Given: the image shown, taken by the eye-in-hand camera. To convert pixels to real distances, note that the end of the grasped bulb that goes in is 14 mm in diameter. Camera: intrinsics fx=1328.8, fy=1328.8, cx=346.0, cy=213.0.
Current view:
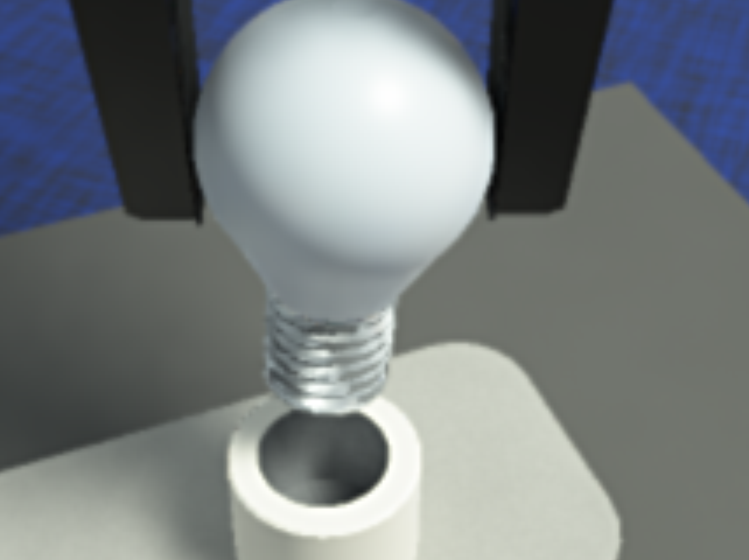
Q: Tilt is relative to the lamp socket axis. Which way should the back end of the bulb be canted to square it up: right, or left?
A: It should be canted left.
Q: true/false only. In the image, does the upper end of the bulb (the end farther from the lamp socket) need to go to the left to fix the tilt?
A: true
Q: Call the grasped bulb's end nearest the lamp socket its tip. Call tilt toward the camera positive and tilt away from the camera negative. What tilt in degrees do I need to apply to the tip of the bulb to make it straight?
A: -2.9°
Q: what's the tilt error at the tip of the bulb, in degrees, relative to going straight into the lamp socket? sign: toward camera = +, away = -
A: +2.9°
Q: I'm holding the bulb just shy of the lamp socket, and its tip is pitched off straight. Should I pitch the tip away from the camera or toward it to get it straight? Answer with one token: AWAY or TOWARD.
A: AWAY
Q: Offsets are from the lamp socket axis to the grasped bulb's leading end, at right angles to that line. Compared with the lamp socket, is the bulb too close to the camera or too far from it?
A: Too far
